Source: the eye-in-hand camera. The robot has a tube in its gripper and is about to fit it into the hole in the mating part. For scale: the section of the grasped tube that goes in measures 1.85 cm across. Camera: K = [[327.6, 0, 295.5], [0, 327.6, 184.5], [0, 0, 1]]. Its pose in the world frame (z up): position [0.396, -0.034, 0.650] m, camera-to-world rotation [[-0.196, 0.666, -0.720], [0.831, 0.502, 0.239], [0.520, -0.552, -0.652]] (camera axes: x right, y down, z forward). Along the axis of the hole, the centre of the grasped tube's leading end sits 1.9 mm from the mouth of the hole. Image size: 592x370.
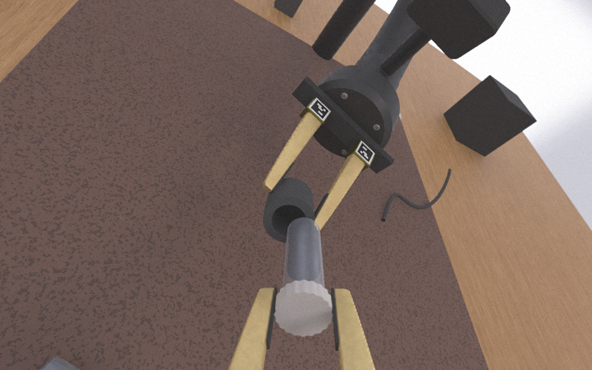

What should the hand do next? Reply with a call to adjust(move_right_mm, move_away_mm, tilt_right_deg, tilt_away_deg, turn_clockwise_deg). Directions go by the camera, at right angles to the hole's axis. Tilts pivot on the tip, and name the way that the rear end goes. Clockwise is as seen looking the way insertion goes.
adjust(-8.6, -5.3, 0, -2, 0)
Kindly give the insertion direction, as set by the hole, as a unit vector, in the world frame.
[-0.92, 0.05, -0.40]
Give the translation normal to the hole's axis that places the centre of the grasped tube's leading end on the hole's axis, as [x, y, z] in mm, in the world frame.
[-0.4, -10.1, -0.3]
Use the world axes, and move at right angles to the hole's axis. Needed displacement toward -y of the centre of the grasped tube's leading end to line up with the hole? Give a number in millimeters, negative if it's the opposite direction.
10.1
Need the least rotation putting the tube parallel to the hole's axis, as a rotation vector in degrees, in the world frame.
[0, -2, -1]
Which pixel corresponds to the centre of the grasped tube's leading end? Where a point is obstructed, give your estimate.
(303, 230)
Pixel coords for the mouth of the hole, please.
(288, 220)
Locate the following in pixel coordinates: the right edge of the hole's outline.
(306, 221)
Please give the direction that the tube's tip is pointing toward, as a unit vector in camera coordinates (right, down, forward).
[0.02, -0.40, 0.92]
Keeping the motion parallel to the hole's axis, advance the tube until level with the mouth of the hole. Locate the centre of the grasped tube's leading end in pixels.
(303, 229)
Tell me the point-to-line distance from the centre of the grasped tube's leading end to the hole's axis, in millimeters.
10.1 mm
